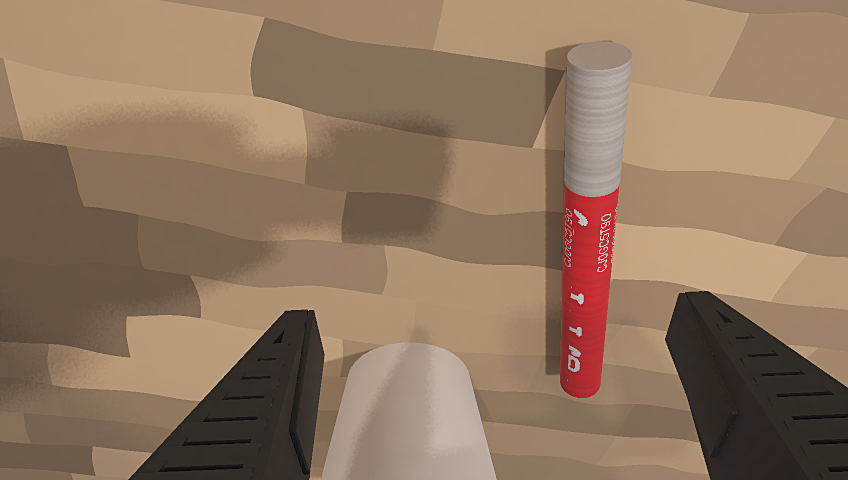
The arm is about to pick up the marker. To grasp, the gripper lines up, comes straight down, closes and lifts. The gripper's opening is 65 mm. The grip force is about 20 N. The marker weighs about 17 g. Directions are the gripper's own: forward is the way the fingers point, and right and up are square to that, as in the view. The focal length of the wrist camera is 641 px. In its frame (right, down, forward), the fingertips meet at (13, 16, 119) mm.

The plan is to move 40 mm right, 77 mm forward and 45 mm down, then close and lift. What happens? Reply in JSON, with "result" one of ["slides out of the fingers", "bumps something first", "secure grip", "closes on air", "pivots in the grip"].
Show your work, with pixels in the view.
Open fingertips: (490, 234) and (693, 224)
Their height above the table: 7 mm
Way in: clear.
The fingers overlap it by 9 mm from their tips.
Width at the pads: 16 mm
Once gripped, the pads press on it head-on.
Weight: about 17 g
Center of mass: (587, 252), 10 mm horizontally from the middle of where it's gripped
The pads can hold that.
Answer: {"result": "secure grip"}
